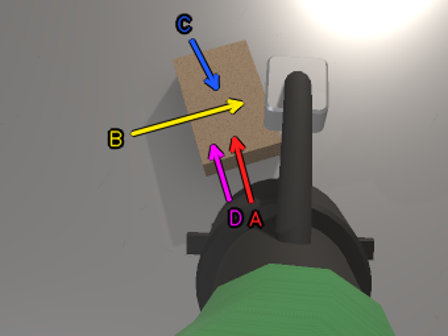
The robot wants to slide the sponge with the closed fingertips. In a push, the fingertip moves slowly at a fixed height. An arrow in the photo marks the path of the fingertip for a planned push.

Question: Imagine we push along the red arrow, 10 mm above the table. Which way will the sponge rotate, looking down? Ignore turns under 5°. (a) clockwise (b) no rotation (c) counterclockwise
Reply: b
